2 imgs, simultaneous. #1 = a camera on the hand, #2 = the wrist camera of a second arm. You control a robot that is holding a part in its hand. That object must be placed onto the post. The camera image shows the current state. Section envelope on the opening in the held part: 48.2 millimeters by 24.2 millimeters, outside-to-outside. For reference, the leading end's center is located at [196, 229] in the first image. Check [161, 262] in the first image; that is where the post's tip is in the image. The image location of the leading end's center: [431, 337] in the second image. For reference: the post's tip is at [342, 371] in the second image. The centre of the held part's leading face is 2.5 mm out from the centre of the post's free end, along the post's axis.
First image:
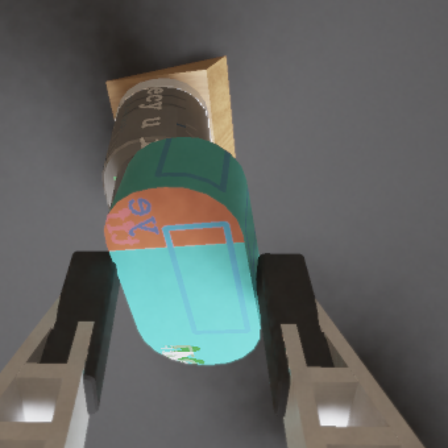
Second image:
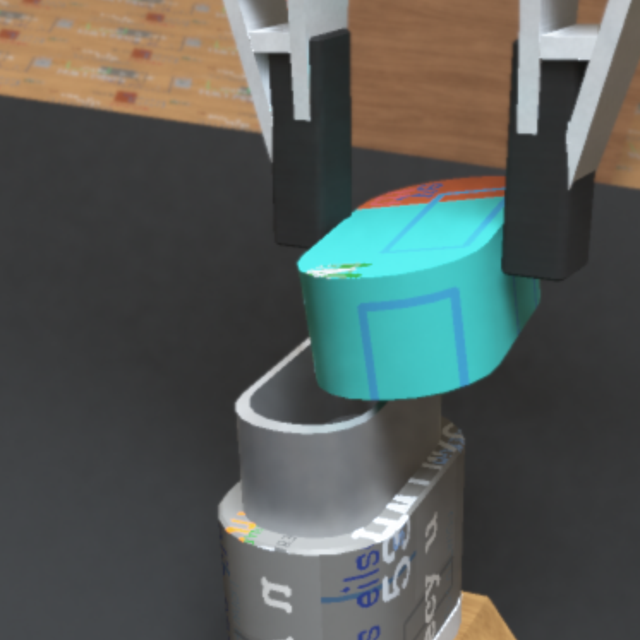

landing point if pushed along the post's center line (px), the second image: [431, 351]

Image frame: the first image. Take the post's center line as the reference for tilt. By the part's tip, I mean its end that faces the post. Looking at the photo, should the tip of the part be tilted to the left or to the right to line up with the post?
To the left.
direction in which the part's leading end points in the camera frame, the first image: [0.13, -0.57, 0.81]

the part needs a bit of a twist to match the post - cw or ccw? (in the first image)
cw

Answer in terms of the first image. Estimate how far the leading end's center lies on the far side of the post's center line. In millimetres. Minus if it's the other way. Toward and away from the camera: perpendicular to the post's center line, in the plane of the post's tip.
-13

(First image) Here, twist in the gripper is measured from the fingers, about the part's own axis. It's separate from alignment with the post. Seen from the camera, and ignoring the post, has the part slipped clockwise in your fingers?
No

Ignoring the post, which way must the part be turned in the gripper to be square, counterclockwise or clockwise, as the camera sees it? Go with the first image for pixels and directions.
It must be turned clockwise in the gripper.
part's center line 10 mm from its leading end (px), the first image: [191, 258]

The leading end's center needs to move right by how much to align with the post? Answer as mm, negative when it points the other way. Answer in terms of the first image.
-9
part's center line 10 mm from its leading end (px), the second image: [424, 278]
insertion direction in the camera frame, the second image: [0.10, 0.87, 0.48]
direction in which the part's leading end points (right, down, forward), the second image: [0.21, 0.88, 0.42]

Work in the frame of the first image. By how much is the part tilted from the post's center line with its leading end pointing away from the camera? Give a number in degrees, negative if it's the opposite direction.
-1

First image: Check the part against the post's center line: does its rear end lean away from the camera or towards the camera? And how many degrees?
1° away
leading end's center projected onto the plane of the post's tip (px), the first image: [196, 223]
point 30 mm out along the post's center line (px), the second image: [337, 185]
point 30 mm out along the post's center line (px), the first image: [155, 359]

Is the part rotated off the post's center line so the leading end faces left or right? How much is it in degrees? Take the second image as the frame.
7° right

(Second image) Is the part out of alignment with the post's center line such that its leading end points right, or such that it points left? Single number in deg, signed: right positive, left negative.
+7
